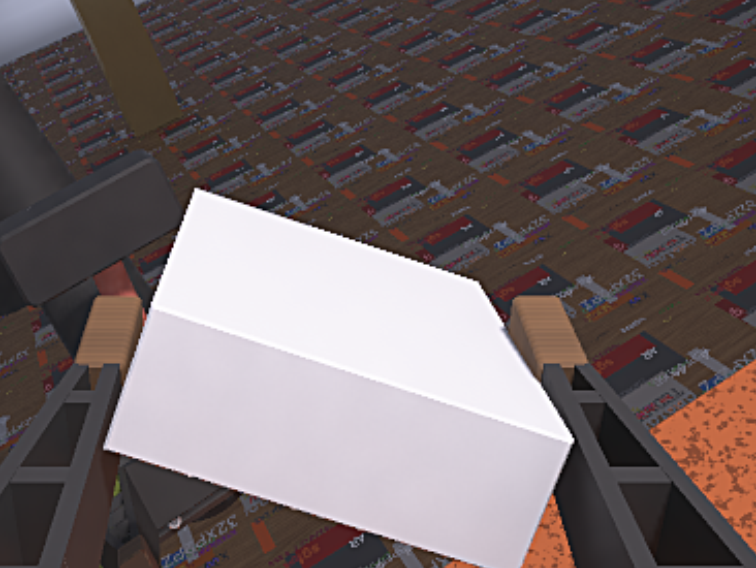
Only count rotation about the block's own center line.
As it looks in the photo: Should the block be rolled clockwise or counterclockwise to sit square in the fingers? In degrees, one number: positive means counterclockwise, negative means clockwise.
19

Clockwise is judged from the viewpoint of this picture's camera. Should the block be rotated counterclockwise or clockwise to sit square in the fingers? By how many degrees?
Counterclockwise, 19°
